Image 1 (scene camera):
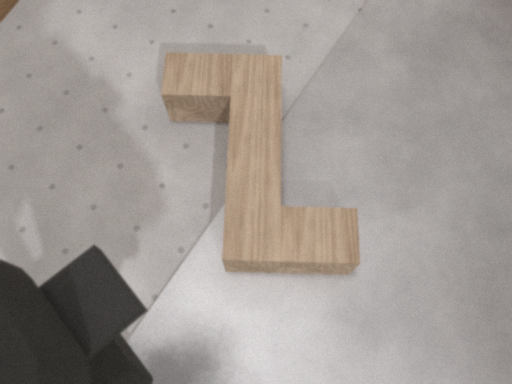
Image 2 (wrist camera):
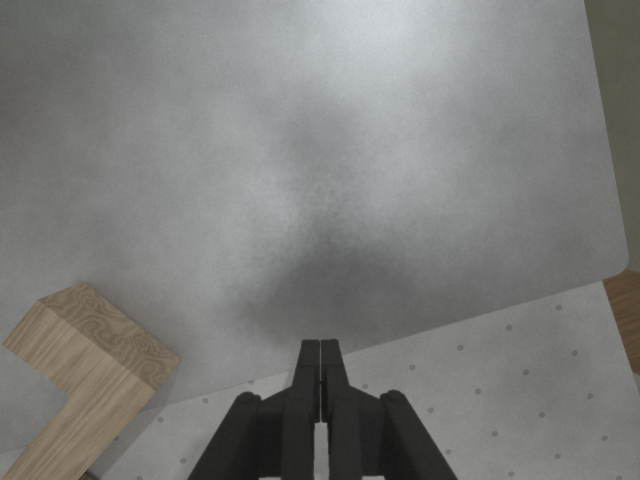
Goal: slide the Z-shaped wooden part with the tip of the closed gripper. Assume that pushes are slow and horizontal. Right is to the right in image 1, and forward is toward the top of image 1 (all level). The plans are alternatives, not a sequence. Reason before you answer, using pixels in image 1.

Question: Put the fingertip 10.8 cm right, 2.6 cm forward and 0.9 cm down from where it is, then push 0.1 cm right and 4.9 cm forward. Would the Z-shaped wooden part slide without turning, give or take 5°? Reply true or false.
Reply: Center of mass: (254, 160)
Path: (357, 334) to (352, 228)
Looking along the push, its line passes 4.9 cm right of the center of mass.
Pushing on the right turns it counterclockwise.
Answer: false

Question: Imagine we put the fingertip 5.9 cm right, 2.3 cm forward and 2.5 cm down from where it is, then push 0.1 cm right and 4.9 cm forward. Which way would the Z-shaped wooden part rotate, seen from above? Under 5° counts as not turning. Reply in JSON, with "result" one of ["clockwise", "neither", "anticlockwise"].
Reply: Center of mass: (254, 160)
Path: (249, 341) to (252, 242)
The line of the push goes through the center of mass.
That leaves almost no lever to turn it.
Answer: {"result": "neither"}

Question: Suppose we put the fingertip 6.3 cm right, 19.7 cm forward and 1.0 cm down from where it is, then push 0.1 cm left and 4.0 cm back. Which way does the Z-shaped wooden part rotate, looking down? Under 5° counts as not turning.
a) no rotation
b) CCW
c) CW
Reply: Center of mass: (254, 160)
Path: (257, 28) to (255, 86)
The line of the push goes through the center of mass.
That leaves almost no lever to turn it.
Answer: a
